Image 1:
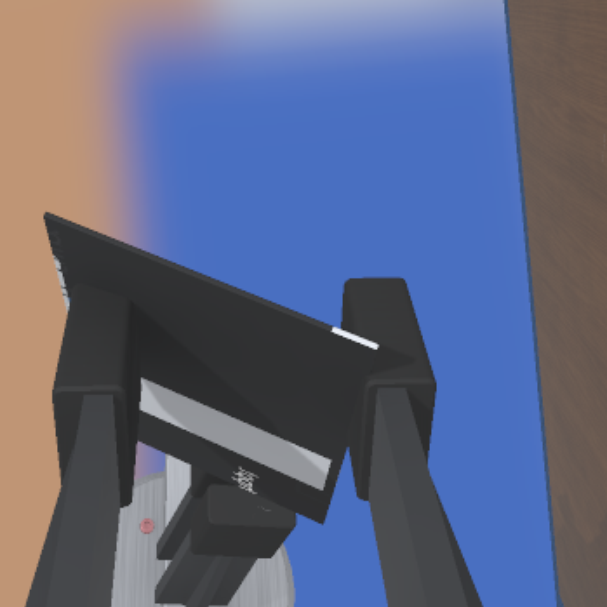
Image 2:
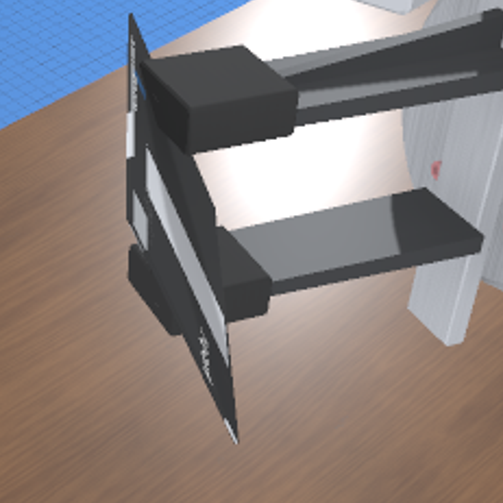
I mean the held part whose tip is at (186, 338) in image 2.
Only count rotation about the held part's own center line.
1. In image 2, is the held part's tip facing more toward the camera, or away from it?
toward
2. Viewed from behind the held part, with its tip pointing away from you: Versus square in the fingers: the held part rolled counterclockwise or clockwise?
clockwise
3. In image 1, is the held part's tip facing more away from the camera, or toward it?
away
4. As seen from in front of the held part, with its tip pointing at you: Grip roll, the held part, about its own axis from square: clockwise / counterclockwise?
counterclockwise
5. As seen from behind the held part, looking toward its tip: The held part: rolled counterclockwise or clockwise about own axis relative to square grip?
clockwise
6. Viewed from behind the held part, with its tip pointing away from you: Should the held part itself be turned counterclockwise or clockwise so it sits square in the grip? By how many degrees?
counterclockwise, 25°
